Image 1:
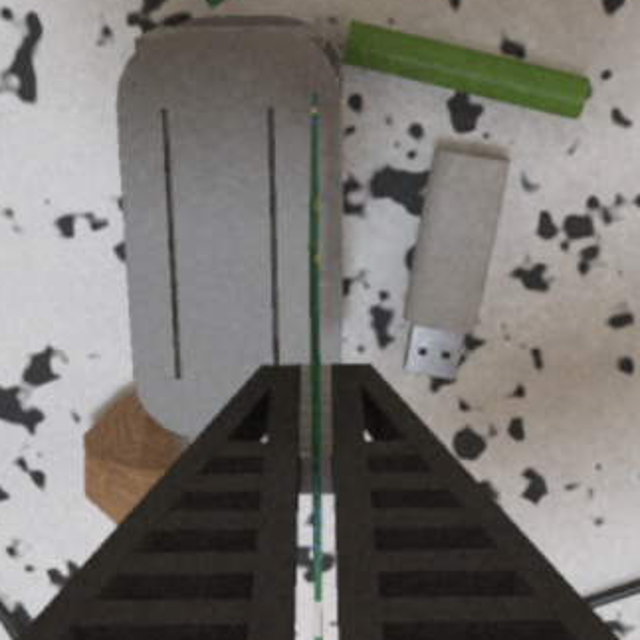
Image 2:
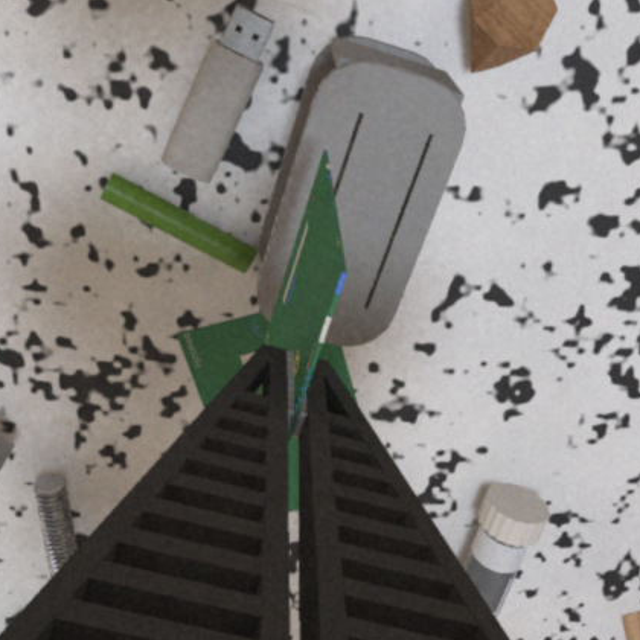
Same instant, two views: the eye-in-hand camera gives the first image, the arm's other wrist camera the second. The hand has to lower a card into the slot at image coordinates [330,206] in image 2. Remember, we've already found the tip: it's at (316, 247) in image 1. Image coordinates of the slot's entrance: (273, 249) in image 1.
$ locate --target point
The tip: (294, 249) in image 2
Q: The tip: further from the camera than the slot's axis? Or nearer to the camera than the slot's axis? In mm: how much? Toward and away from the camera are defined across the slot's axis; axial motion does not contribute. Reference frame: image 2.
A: 2 mm further

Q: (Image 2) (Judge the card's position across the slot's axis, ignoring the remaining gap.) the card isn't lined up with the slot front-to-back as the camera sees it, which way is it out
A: back, away from the camera

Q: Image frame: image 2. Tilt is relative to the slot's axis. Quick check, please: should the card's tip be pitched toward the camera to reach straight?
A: Yes

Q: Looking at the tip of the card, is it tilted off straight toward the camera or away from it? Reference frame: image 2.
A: Away
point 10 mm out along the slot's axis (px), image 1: (270, 262)
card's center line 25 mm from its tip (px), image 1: (316, 296)
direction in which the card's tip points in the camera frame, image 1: [0.00, -0.38, 0.93]
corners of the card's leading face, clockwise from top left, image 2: (322, 154), (325, 155), (268, 336), (265, 335)
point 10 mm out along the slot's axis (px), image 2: (332, 219)
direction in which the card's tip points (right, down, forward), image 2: [-0.01, -0.43, 0.90]
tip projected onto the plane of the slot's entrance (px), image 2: (292, 218)
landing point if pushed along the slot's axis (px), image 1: (320, 217)

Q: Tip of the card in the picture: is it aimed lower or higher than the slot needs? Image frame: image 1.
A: higher

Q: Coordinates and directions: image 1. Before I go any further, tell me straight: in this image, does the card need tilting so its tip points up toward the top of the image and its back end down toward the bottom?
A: No

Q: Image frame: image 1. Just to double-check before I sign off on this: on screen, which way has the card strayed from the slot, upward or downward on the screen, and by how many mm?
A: Upward, 6 mm

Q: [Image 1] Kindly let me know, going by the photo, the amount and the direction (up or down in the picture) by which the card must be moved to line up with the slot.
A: Down, 6 mm
